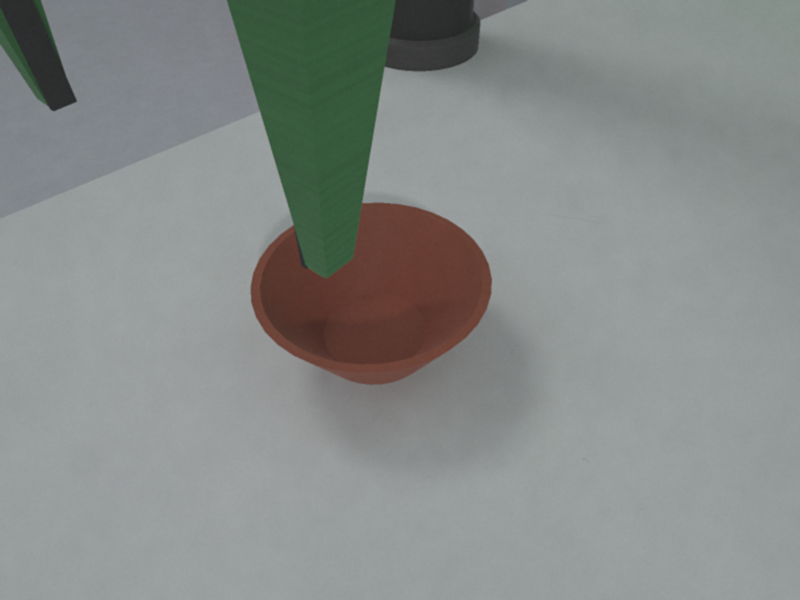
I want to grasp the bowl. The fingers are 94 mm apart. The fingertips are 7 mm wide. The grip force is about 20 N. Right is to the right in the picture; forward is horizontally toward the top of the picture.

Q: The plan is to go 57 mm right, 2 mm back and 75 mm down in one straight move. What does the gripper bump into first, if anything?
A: Nothing
